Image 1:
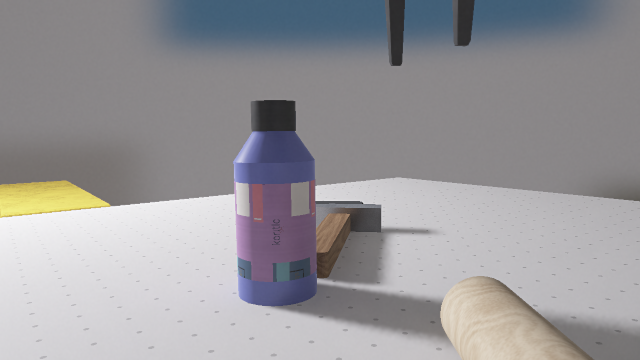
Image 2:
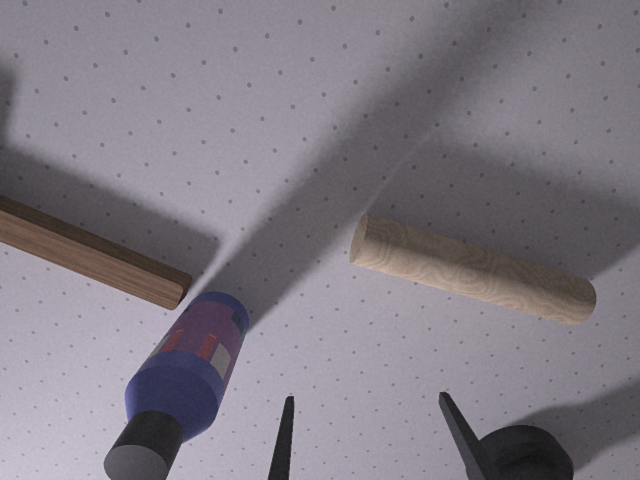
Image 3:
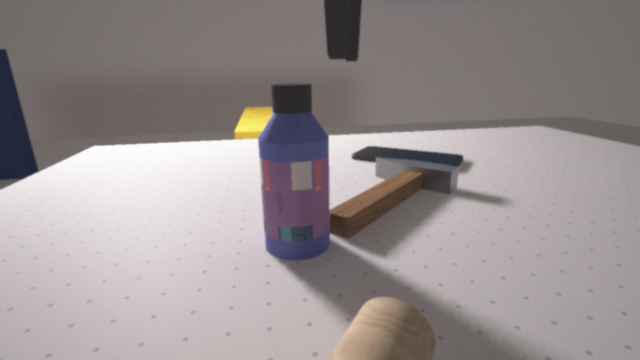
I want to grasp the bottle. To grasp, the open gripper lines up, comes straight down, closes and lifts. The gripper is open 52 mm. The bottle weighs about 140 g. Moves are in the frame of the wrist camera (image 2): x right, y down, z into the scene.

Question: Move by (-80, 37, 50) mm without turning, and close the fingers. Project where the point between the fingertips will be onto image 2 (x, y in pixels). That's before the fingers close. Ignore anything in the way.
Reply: (196, 423)

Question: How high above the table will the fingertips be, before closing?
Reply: 99 mm

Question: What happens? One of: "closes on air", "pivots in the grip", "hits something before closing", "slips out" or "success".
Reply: hits something before closing
